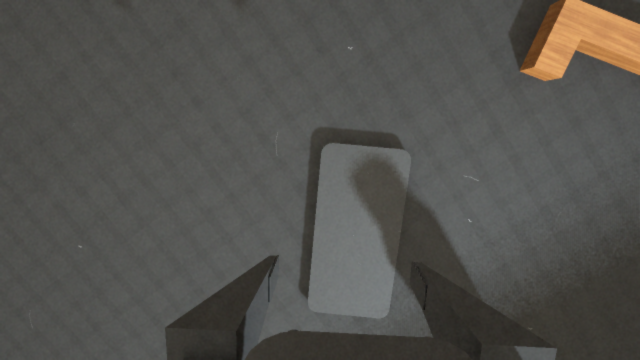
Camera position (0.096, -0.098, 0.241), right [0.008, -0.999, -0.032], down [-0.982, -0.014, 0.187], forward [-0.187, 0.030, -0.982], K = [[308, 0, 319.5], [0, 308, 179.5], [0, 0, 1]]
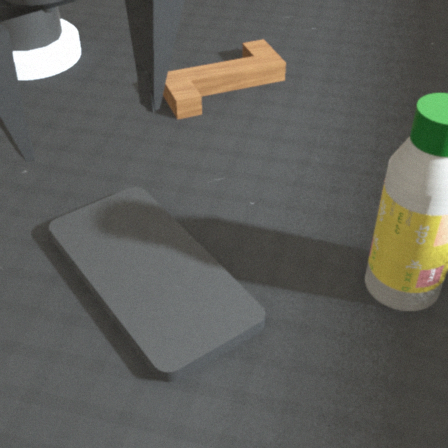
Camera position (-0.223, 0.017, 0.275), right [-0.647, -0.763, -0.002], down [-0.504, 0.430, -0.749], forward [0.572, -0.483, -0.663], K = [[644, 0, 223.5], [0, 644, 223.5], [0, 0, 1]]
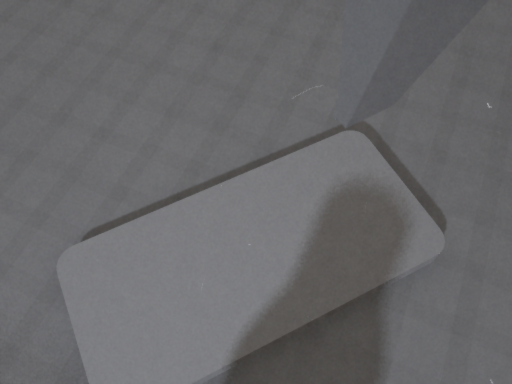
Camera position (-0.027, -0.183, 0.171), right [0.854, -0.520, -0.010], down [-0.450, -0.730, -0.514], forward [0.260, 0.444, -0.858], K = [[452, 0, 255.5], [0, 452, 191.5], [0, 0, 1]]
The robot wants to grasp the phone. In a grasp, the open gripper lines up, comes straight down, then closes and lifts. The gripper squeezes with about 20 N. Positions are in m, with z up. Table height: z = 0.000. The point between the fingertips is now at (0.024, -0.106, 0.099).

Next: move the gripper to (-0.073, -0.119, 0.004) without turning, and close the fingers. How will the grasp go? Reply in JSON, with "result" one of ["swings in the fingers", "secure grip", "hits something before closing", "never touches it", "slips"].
{"result": "never touches it"}
